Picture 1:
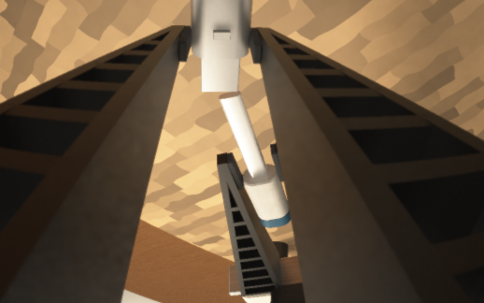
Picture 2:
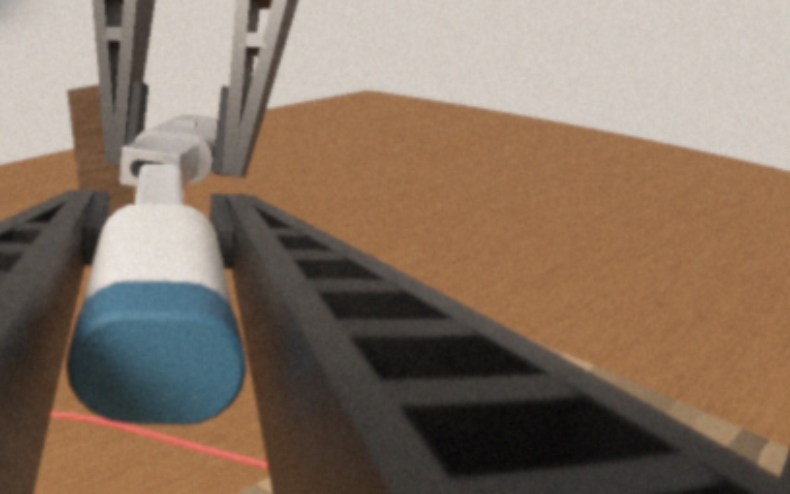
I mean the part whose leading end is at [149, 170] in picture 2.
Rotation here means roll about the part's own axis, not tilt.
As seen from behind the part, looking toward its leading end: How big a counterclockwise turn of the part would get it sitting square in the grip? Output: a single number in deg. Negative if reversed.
-3
